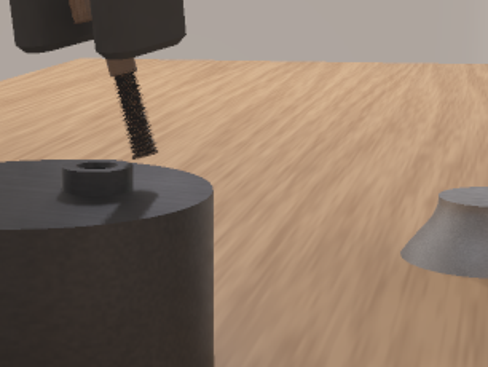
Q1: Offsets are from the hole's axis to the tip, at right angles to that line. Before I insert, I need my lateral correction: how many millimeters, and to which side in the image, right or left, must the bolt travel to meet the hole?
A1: 10.0 mm, left
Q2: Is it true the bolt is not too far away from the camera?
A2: No
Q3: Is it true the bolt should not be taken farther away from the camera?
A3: Yes
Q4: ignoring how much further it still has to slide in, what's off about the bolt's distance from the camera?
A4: it's too far
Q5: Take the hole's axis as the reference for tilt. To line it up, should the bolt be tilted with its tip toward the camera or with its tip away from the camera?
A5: Tilt it 6° with its tip away from the camera.
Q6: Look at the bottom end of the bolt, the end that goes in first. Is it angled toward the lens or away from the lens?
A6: toward
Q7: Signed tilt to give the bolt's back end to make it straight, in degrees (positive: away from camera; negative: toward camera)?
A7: -6°
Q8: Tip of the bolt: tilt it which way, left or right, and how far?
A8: 14° to the left
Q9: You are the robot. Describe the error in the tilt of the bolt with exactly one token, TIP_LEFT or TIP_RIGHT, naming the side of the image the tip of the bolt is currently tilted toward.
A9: TIP_RIGHT
